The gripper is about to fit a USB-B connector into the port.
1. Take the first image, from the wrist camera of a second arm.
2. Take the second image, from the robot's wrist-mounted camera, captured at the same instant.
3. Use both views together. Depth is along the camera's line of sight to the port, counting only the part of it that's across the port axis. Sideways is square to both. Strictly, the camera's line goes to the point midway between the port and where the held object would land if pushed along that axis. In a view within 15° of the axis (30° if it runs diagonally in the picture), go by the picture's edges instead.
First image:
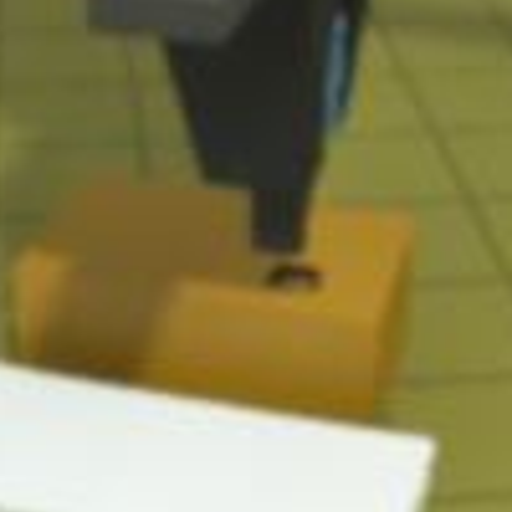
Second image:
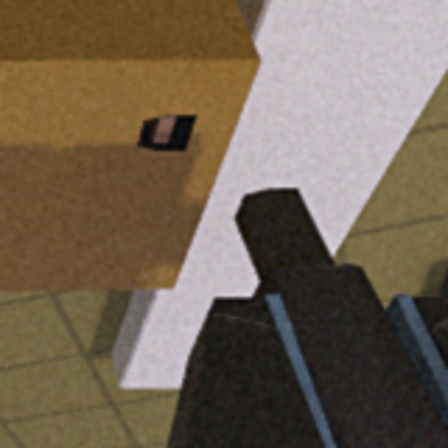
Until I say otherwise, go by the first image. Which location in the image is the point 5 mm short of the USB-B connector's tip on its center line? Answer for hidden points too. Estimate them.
[282, 215]
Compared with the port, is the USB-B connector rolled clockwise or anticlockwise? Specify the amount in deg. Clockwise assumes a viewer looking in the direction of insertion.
0°
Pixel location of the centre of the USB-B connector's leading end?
[281, 242]
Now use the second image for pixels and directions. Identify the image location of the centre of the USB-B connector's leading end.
[263, 204]
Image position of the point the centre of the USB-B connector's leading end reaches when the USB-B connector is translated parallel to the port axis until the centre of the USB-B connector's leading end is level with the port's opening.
[235, 134]
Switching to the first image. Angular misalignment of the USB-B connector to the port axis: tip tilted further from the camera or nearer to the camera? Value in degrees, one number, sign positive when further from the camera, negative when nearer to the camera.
3
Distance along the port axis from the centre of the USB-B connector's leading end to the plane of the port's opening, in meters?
0.012 m
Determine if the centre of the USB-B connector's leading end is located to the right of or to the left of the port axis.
Left
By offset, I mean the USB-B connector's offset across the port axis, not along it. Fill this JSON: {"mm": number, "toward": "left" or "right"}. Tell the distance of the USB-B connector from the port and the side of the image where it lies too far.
{"mm": 2, "toward": "left"}
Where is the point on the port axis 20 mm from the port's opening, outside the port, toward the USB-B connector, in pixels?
[299, 168]
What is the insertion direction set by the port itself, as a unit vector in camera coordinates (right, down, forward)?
[0.01, 0.93, 0.37]
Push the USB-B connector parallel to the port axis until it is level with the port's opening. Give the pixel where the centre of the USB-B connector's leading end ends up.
[279, 309]
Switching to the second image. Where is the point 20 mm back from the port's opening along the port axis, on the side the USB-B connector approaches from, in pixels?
[203, 257]
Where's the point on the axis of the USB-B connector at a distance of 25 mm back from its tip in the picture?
[349, 395]
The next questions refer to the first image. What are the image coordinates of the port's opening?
[295, 277]
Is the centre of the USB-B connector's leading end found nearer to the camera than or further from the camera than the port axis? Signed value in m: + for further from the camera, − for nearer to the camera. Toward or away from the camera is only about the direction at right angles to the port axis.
-0.010
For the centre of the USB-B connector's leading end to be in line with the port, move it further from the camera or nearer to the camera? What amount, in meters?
Further, 0.010 m
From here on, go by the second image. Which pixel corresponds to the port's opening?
[165, 133]
